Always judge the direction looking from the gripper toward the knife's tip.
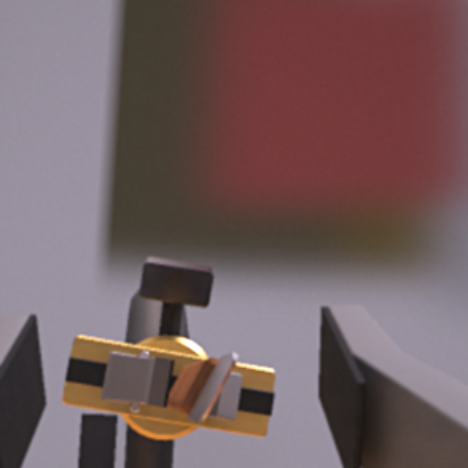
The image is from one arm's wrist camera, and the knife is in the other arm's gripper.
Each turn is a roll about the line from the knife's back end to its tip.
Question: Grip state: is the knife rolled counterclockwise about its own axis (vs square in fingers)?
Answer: yes
